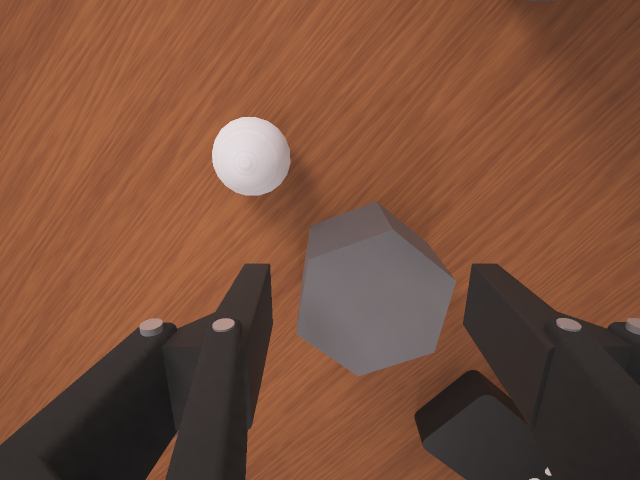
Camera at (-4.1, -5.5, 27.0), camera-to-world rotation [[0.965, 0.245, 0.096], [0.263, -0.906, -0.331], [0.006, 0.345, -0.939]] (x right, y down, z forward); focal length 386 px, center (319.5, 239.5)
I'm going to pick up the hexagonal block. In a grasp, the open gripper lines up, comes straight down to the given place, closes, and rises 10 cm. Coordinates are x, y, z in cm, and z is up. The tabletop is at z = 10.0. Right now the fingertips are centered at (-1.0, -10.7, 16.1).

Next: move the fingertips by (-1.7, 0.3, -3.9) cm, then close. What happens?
A finger hits the hexagonal block on the way in.

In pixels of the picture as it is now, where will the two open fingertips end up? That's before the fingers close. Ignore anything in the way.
(242, 232) and (395, 232)
